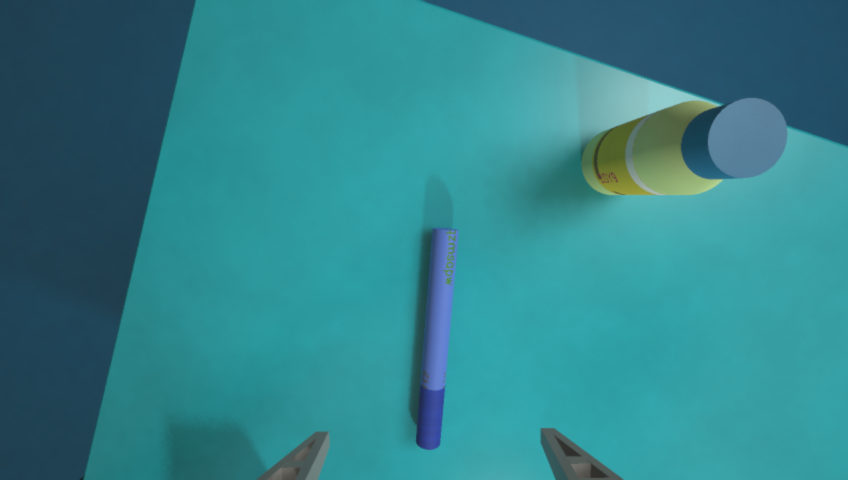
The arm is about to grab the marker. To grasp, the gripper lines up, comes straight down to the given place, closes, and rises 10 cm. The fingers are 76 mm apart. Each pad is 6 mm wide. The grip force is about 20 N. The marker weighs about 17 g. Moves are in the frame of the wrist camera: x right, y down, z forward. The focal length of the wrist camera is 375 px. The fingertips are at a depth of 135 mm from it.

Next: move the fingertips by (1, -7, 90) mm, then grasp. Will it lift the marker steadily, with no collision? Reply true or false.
false

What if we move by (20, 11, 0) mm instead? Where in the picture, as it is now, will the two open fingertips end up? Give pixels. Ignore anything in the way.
(384, 468) and (596, 465)

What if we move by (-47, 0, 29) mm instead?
(239, 403) and (412, 400)

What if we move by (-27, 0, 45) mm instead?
(297, 389) and (455, 386)

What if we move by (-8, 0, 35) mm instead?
(330, 397) and (498, 395)
